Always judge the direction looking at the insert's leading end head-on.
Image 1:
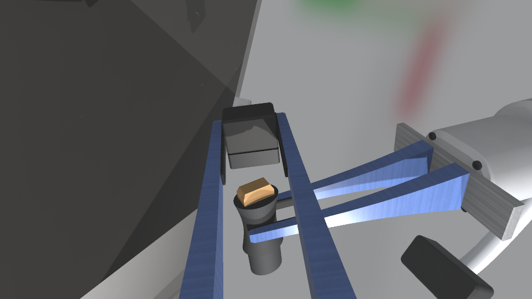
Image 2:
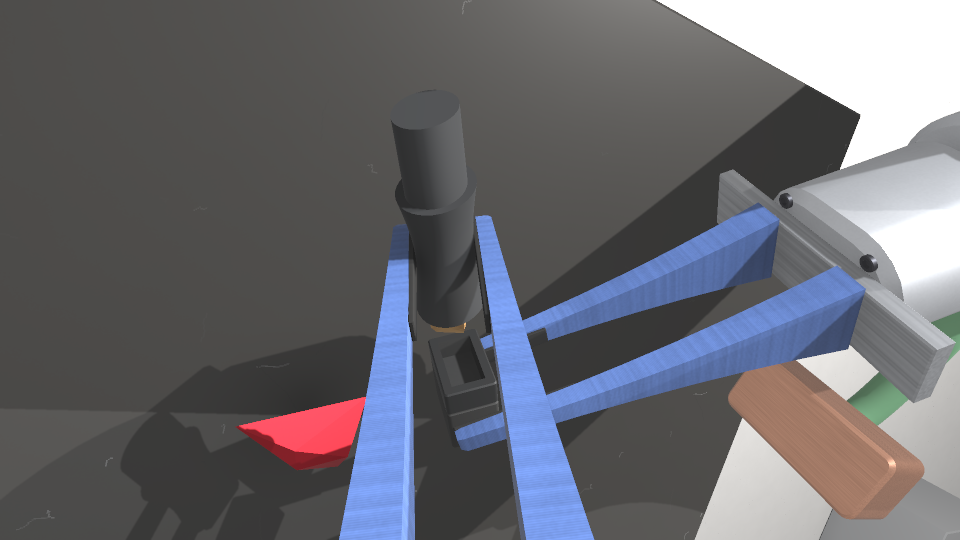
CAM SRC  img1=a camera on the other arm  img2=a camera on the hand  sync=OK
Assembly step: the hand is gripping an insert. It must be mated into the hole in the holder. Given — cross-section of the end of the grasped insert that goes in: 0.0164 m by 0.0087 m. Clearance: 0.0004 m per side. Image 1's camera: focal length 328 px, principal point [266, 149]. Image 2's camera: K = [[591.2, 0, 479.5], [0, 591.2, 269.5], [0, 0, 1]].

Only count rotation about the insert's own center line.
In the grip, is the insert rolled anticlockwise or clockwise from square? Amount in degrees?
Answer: Anticlockwise, 12.7°
